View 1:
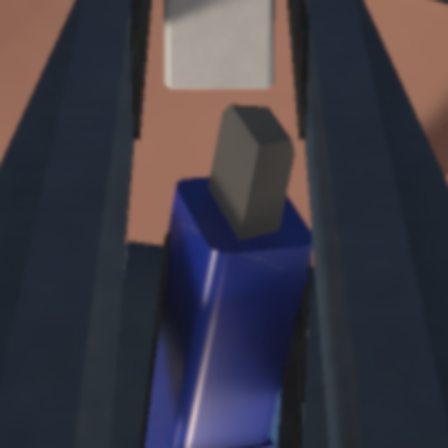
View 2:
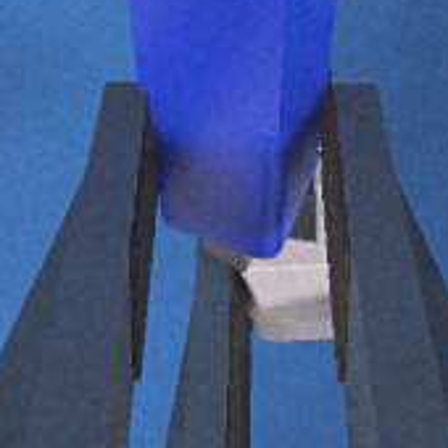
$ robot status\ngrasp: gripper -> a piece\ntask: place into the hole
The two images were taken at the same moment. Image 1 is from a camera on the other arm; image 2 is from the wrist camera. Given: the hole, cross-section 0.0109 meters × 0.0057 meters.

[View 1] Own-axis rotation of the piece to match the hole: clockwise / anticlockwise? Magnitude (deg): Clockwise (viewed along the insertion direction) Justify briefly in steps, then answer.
Across its tip, its midline runs from (244, 124) to (280, 122)
Matched to the hole, that would run from (243, 120) to (281, 126)
So it's rolled about 21° clockwise
=> Anticlockwise, 21°

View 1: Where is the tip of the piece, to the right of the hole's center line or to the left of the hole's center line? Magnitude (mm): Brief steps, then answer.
Tip at (262, 123), hole at (219, 56)
Gap along the axis ≈ 5.6 mm
Pushed straight in, it lands at (262, 78)
Its miss has a component of 43.4 px to the right
Scale that way ≈ 8.67 px/mm
Offset = 43.4 / 8.67 = 5.0 mm
=> Right, 5.0 mm

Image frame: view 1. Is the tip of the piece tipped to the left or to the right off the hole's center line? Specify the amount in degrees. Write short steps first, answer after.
Tip at (262, 123)
30 mm back along its center line: (219, 333)
If it were straight, that would be at (259, 344)
The difference has a component of 40.8 px to the left
At about 8.19 px/mm, that's 40.8 / 8.19 = 5.0 mm
Its tail end leans asin(5.0 / 30) = 10° that way, so its tip points to the right
=> Right, 10°

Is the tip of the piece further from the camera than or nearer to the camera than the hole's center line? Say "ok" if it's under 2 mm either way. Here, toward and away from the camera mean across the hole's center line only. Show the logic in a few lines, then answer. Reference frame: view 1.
View 1: tip at (262, 123), hole at (219, 56)
View 2: tip at (240, 230), hole at (290, 196)
Let g be the gap along the axis, d the offset away from view 1's camera, and s the offset to the right in view 1
s ≈ 5.0 mm
In view 1 it looks 7.7 mm out along the axis: 0.9 g - 0.43 d + 0.01 s = 7.7
In view 2 it looks -1.6 mm out along the axis: 0.4 g + 0.88 d + 0.26 s = -1.6
Solving: g = 5.7 mm, d = -5.9 mm
=> Nearer

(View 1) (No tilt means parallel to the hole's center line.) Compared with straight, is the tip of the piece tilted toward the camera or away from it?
The tip is tilted 3° toward the camera.

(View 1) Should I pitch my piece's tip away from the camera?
Yes.
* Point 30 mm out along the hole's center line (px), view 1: (219, 275)
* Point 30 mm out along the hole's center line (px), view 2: (249, 81)
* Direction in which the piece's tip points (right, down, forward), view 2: [0.00, 0.44, 0.90]
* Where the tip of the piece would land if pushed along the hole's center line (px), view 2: (248, 247)

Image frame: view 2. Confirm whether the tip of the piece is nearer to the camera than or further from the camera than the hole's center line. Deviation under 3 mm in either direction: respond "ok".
Nearer
